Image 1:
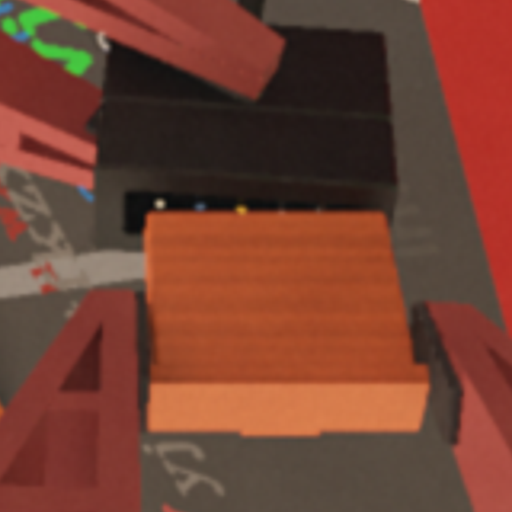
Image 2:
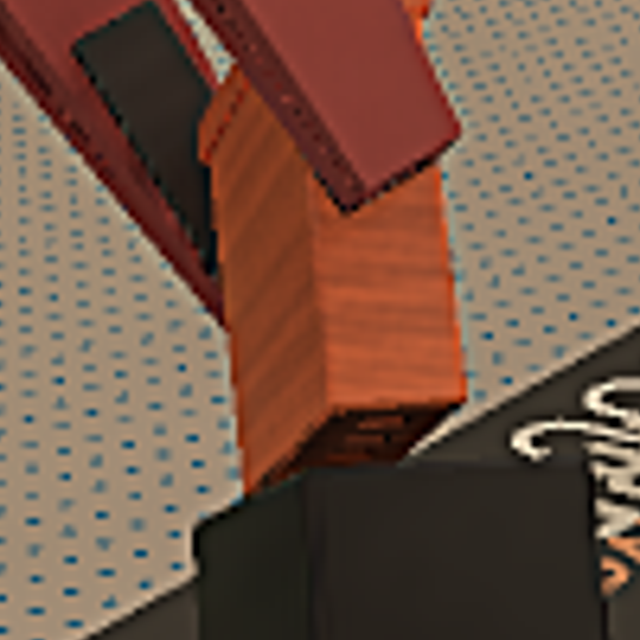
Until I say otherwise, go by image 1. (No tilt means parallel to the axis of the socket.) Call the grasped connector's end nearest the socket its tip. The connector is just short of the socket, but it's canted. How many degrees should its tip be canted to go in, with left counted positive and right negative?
-5°
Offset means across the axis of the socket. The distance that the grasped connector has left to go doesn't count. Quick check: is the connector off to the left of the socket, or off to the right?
It's off to the right.
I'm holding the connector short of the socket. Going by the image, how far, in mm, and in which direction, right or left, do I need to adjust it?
2.3 mm, left
